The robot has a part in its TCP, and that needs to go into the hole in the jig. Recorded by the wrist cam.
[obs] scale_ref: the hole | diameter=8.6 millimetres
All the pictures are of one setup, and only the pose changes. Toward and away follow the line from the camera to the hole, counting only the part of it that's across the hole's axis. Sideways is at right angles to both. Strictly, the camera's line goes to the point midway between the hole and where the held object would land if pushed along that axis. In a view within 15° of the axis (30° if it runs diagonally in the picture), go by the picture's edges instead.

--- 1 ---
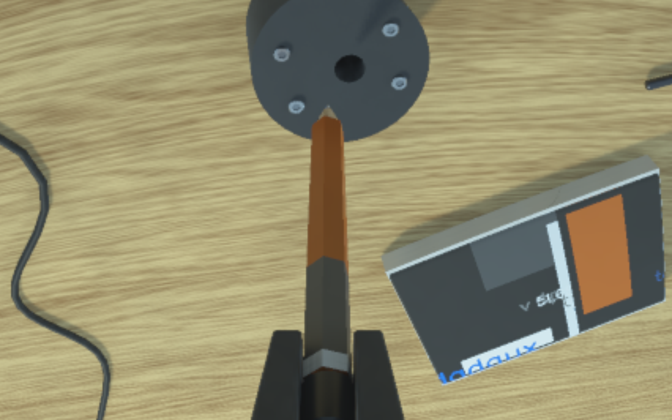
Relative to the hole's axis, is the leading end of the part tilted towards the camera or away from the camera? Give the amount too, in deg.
Away, 4 degrees

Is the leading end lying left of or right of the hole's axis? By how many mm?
Left, 9.0 mm

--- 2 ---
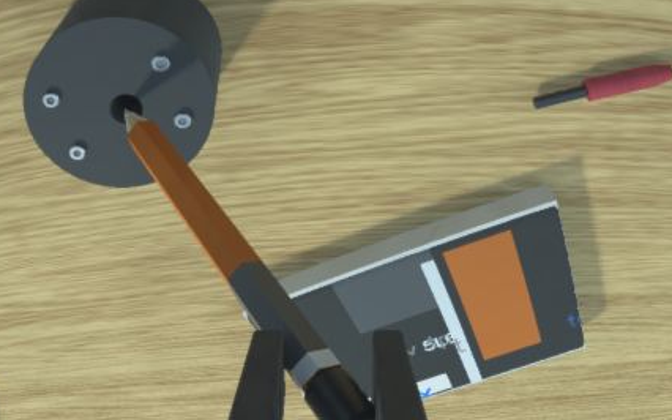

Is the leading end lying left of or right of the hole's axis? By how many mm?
0.0 mm

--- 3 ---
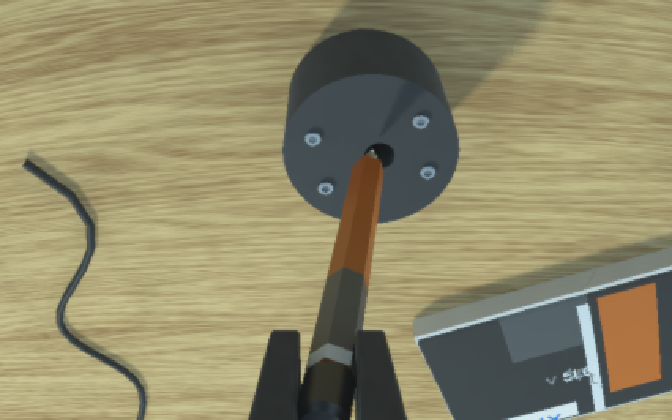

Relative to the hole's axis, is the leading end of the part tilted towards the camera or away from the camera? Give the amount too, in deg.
Away, 10 degrees

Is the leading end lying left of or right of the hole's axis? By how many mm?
Left, 1.9 mm

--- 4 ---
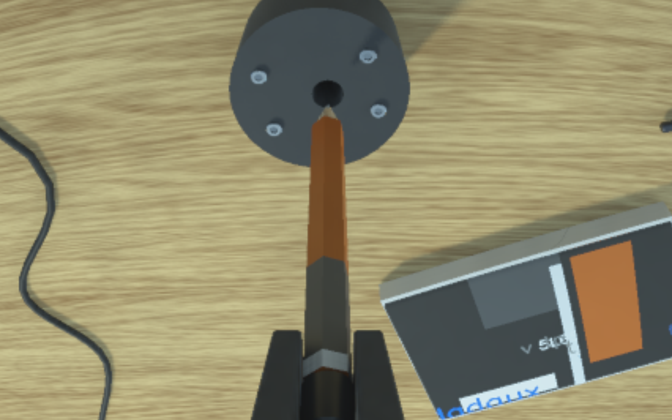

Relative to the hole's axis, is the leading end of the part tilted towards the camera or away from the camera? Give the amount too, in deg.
0 degrees

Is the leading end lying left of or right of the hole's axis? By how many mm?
0.0 mm

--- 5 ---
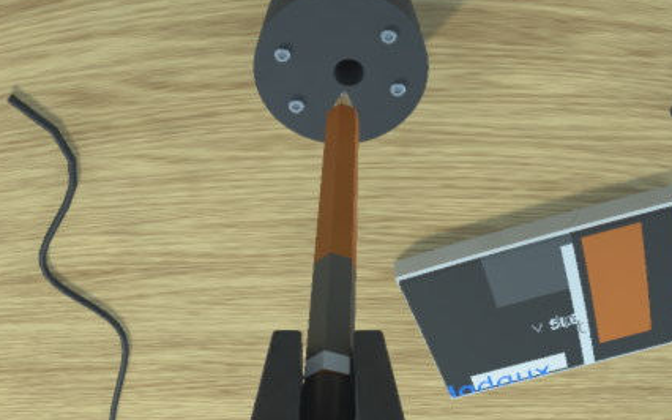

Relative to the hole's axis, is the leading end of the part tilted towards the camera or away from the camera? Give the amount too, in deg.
Towards, 2 degrees

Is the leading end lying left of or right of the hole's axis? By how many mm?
Left, 1.3 mm

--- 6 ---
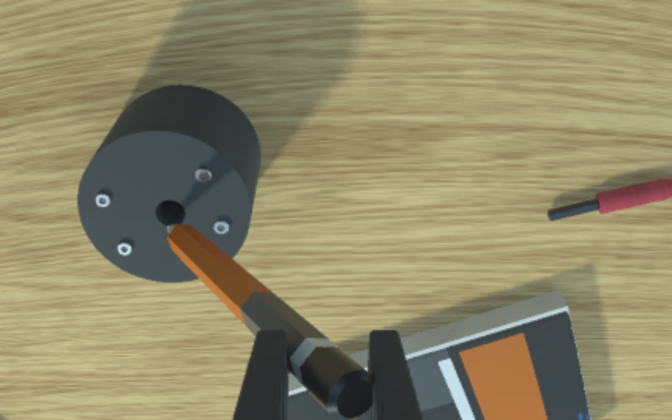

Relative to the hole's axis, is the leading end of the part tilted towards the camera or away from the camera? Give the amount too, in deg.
Away, 26 degrees

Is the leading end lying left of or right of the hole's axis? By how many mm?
Right, 1.0 mm

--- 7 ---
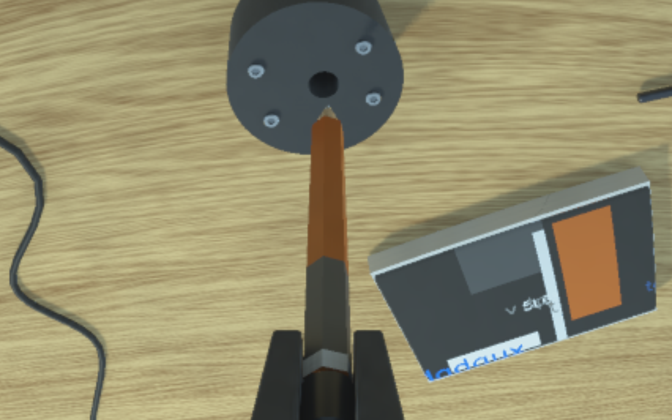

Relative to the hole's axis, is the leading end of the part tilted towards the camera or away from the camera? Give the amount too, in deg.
Away, 5 degrees

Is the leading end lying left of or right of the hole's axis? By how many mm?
Right, 0.1 mm

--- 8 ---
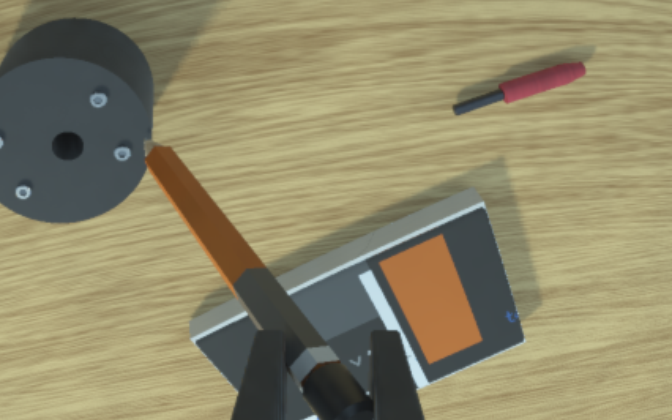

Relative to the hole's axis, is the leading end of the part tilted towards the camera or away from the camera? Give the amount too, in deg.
Away, 6 degrees

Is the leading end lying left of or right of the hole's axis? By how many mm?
Right, 19.7 mm
